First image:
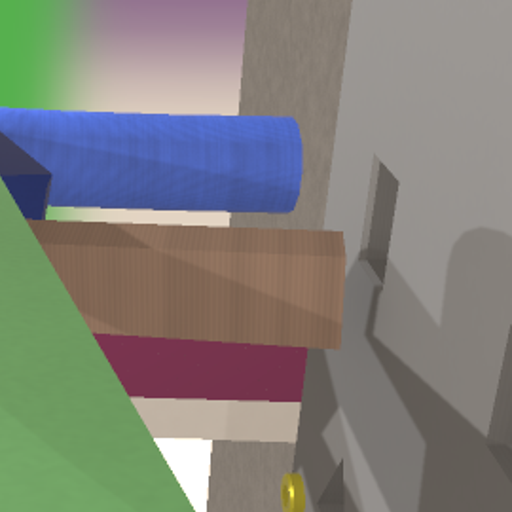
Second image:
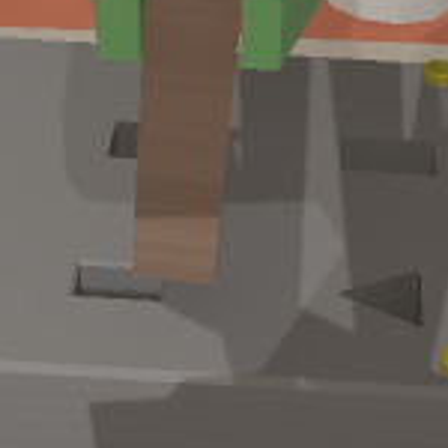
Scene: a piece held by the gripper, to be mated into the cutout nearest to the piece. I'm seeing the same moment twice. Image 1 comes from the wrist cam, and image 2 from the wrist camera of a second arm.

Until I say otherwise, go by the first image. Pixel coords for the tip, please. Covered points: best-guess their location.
(341, 290)
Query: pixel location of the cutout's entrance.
(377, 223)
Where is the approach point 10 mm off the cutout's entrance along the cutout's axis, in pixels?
(279, 222)
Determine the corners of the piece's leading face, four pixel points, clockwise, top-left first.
(342, 231), (346, 257), (340, 349), (337, 320)
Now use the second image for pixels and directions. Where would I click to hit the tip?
(174, 261)
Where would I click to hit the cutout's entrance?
(119, 279)
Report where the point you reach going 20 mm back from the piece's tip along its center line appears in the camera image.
(183, 150)
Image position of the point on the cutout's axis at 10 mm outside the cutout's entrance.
(117, 216)
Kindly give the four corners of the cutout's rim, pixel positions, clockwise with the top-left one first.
(80, 261), (164, 266), (159, 298), (72, 293)
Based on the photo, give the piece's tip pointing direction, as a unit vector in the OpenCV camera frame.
[-0.11, 0.60, 0.79]
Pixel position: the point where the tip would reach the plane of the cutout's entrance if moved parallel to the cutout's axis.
(174, 280)
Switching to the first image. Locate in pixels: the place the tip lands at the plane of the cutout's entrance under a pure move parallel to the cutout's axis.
(370, 290)
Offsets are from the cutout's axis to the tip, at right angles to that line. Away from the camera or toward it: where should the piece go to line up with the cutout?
Toward it
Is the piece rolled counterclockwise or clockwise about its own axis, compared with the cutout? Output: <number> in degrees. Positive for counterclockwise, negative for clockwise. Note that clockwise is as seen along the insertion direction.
0
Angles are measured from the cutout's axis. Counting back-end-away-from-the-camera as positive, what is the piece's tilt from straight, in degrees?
12 degrees
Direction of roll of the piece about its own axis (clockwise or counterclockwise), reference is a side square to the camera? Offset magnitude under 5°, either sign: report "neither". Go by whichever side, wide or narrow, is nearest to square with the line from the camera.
clockwise
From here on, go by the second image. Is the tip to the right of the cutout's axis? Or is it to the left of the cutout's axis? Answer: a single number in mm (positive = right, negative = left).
7.4
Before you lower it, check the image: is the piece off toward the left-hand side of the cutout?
No
